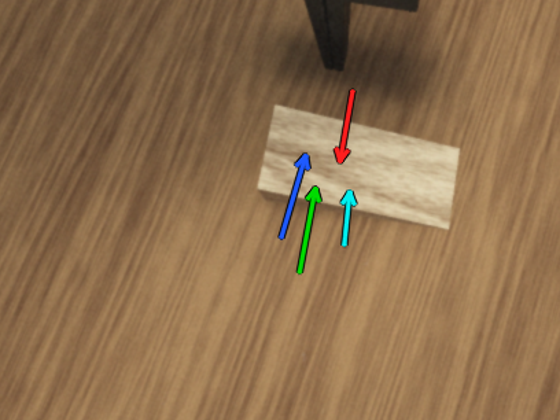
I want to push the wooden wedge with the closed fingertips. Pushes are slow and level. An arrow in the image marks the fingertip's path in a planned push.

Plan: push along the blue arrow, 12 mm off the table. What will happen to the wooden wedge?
It slides, and turns clockwise by about 25° (seen from above).
